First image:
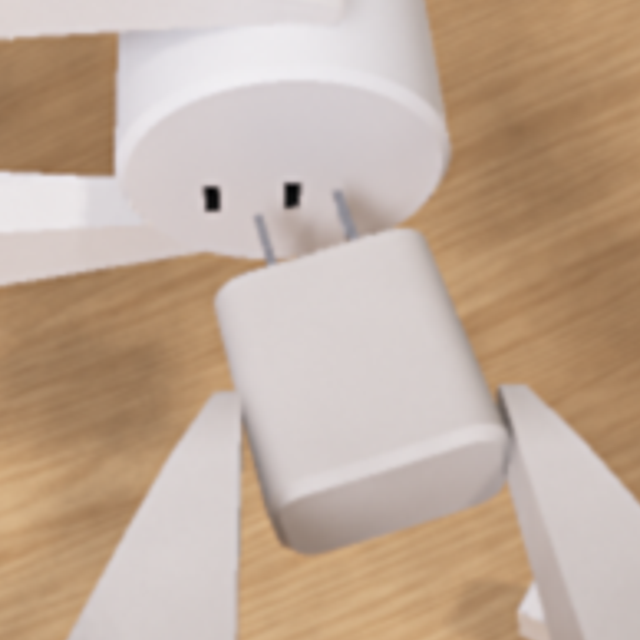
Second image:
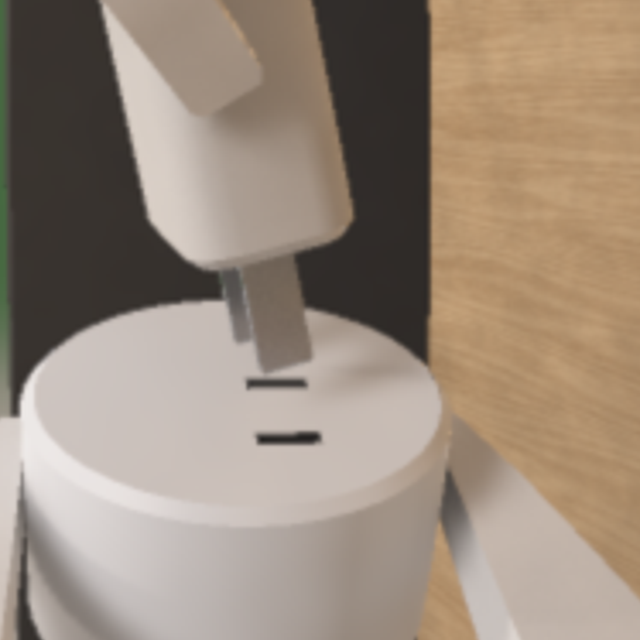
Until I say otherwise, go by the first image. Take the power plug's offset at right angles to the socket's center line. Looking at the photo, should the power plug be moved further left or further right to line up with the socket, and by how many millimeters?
Further left, 7 mm
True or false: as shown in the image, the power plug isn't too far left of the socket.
True
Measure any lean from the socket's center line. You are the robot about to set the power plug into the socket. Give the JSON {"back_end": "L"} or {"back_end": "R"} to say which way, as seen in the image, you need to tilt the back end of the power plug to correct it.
{"back_end": "L"}
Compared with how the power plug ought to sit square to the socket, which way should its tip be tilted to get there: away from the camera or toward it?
Toward it
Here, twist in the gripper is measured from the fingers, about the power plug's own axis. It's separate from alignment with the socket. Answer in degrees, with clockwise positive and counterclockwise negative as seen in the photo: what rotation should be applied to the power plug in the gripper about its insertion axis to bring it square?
+11°
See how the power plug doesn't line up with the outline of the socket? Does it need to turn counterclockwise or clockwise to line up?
clockwise
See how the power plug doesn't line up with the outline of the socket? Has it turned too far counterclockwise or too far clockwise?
counterclockwise
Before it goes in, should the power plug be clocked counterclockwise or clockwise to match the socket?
clockwise
